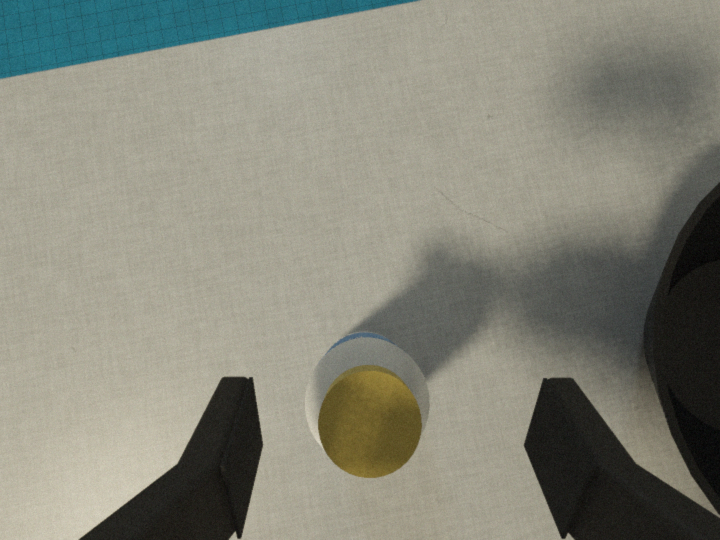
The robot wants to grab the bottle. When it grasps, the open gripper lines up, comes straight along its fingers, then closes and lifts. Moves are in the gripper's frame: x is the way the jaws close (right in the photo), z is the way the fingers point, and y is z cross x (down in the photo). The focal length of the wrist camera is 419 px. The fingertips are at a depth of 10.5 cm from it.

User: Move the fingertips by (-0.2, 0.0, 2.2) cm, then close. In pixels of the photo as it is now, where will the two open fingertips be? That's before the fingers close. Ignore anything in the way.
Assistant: (265, 354) and (498, 355)

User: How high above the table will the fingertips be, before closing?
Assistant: 8.3 cm

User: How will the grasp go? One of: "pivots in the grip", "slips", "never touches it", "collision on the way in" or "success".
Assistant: success
